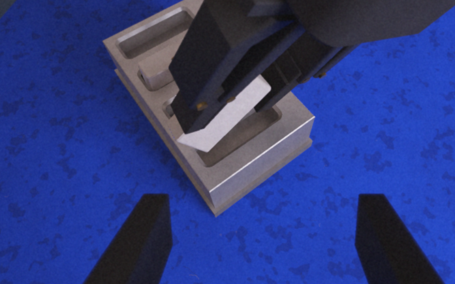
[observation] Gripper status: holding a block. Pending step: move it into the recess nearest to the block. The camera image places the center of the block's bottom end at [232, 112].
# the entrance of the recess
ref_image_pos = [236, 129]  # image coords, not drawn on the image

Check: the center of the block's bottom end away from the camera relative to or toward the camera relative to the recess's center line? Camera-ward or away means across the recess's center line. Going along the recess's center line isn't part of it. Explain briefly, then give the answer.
Leading end at [232, 112], recess at [236, 129]
Gap along the axis ≈ 18.3 mm
Pushed straight in, it lands at [234, 127]
Its miss has a component of 2.3 px away from the camera
Scale that way ≈ 1.48 px/mm
Offset = 2.3 / 1.48 = 1.6 mm
So: away
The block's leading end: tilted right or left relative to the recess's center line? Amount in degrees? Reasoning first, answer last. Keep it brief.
Leading end at [232, 112]
10 mm back along its center line: [222, 107]
If it were straight, that would be at [231, 104]
The difference has a component of 10.1 px left
At about 1.85 px/mm, that's 10.1 / 1.85 = 5.5 mm
Its rear end leans asin(5.5 / 10) = 33° that way, so its leading end points right
So: right, 33 deg
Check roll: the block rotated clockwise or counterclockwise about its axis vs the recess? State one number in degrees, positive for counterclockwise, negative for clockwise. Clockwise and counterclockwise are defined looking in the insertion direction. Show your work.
Across its leading end, its midline runs from [202, 143] to [264, 81]
Matched to the recess, that would run from [203, 145] to [262, 78]
So it's rolled about 5° clockwise
So: -5
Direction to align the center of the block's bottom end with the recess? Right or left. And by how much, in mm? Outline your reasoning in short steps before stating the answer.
Leading end at [232, 112], recess at [236, 129]
Gap along the axis ≈ 18.3 mm
Pushed straight in, it lands at [234, 127]
Its miss has a component of 2.2 px left
Scale that way ≈ 1.66 px/mm
Offset = 2.2 / 1.66 = 1.3 mm
So: right, 1.3 mm
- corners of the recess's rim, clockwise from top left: [190, 143], [263, 95], [281, 115], [207, 166]
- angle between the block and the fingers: 65 deg
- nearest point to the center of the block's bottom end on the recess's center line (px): [235, 114]
